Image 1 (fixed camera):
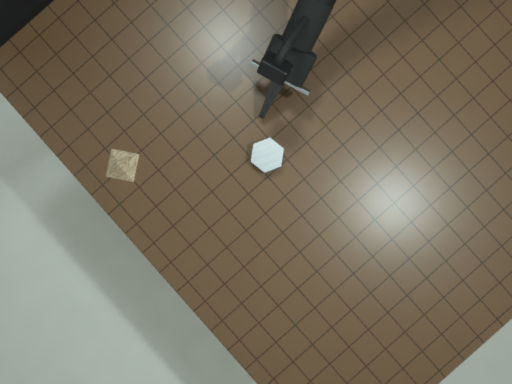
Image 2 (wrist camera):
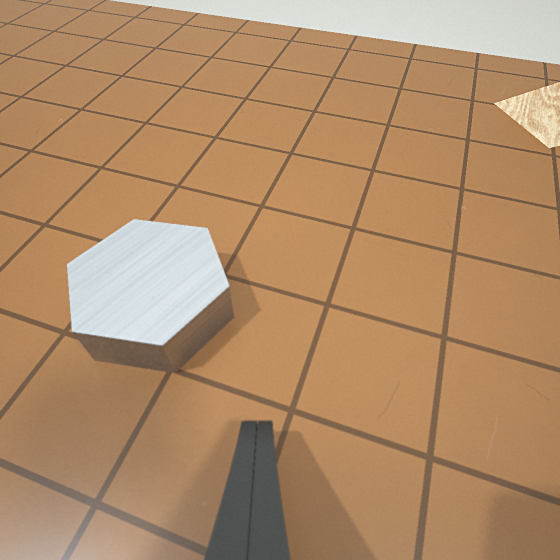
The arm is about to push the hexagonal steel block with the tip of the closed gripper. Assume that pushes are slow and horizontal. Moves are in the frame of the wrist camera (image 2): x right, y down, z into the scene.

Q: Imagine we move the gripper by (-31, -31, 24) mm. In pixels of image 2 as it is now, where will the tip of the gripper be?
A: (171, 311)

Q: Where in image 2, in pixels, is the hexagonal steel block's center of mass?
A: (153, 291)

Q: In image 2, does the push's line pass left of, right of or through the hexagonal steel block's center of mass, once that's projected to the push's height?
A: Through it

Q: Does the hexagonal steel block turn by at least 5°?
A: No

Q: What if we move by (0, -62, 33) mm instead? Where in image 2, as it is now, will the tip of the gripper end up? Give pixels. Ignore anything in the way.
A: (262, 223)

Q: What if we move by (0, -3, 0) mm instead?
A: (257, 419)
